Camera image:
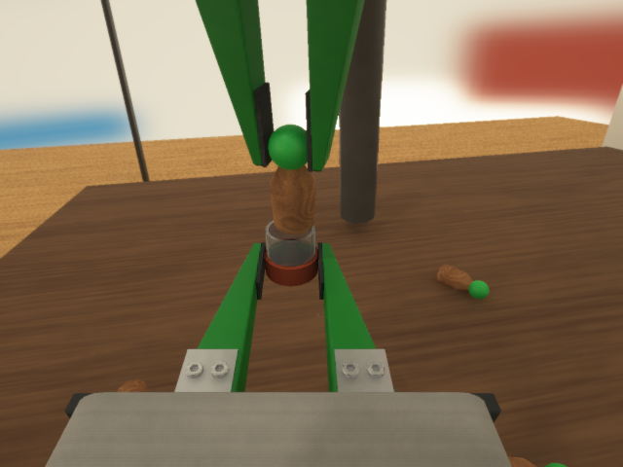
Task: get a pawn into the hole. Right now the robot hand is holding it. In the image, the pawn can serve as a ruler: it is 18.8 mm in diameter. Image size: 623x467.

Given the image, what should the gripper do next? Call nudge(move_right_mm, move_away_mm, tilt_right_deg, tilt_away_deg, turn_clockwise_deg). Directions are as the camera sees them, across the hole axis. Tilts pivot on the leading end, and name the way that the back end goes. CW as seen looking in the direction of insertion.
nudge(-2.1, 2.2, 1, 14, 0)

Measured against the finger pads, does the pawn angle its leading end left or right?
Left

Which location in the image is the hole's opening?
(290, 228)

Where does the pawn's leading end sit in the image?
(294, 220)

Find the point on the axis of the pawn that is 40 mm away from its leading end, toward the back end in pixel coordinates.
(290, 142)

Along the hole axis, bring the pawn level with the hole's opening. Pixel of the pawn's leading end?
(295, 230)
